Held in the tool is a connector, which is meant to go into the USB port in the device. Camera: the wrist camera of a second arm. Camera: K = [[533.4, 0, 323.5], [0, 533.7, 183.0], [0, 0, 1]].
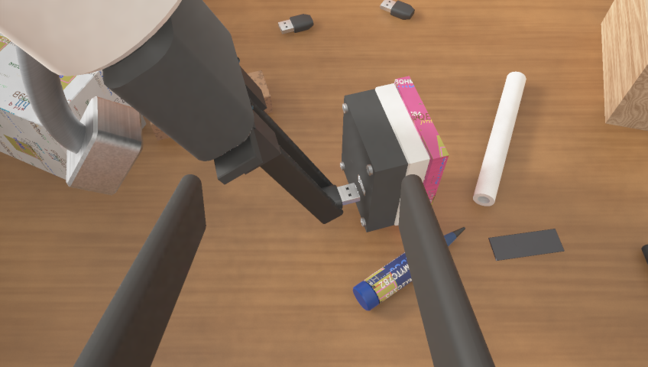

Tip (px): (357, 191)
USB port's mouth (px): (361, 184)
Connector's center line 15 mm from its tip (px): (334, 197)
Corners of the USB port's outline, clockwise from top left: (358, 174), (364, 191), (364, 195), (358, 179)
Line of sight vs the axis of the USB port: 77.9°
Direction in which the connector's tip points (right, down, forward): [0.96, -0.25, 0.12]
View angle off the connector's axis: 79.6°
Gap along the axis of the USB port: 4 mm
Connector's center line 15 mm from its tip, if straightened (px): (334, 197)
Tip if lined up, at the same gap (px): (355, 186)
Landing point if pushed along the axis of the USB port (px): (363, 190)

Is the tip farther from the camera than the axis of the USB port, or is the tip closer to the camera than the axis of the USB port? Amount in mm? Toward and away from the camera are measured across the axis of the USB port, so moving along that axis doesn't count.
Unclear from this view: somewhere between 14 mm closer and 0 mm. I'd look again from closer, or from another side.

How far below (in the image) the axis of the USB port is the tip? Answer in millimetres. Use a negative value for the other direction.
3

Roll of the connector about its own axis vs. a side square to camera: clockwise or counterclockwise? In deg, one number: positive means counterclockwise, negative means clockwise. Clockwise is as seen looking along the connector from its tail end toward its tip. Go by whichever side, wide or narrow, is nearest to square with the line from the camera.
35.9
